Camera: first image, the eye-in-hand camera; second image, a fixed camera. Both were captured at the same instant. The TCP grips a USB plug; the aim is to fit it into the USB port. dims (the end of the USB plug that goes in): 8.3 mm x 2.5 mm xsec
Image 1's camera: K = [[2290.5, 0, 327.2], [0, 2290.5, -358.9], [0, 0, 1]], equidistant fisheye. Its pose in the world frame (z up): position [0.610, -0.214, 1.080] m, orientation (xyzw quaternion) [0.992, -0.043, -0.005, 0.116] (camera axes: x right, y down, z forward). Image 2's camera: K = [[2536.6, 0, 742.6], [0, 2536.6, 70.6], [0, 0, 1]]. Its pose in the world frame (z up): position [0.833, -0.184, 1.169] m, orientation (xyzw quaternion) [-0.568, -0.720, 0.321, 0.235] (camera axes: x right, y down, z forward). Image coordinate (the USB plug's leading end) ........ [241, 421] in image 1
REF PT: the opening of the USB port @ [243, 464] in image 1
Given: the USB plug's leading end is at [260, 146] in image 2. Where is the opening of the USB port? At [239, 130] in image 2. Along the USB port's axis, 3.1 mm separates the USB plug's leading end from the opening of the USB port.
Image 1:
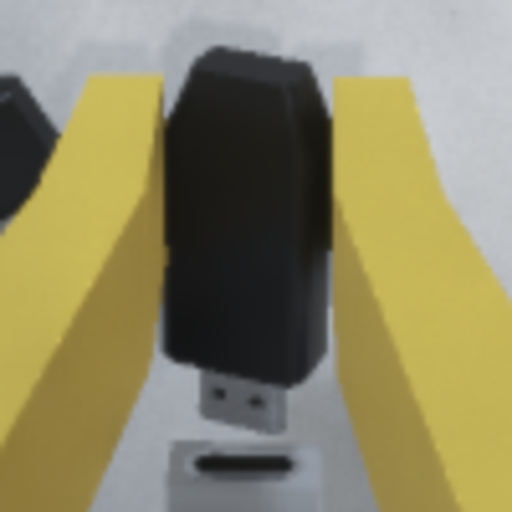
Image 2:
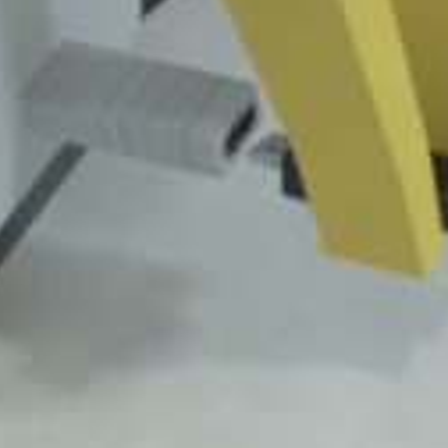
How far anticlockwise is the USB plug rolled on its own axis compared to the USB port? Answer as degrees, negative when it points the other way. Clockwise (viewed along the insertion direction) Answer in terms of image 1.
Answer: -20
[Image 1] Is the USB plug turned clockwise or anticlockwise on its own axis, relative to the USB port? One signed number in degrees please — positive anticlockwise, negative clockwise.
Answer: -20
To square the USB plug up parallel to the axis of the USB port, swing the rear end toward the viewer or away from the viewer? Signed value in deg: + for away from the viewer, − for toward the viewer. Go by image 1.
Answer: 0
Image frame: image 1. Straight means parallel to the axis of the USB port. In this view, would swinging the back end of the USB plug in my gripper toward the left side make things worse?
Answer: No
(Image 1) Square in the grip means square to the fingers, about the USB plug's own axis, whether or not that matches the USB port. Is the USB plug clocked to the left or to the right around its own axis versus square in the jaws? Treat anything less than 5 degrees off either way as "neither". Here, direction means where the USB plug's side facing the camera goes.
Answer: Left
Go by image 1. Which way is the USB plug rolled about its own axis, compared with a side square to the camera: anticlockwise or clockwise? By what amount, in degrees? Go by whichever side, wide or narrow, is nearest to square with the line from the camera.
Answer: 21 degrees clockwise
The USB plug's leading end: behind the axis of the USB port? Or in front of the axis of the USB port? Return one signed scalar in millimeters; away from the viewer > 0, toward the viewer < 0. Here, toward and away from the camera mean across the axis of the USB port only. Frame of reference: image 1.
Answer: 2.5
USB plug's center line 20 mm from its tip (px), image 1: [247, 227]
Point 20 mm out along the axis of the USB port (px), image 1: [239, 272]
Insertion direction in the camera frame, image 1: [0.00, 0.97, 0.23]
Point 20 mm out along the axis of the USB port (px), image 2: [361, 159]
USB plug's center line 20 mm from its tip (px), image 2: [380, 179]
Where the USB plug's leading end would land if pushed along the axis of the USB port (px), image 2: [242, 141]
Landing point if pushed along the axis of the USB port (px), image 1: [242, 449]
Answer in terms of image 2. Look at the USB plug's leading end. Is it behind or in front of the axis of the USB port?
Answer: Behind
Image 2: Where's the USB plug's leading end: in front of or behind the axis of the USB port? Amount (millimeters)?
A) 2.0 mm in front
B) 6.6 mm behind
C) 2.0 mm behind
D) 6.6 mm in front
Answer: C
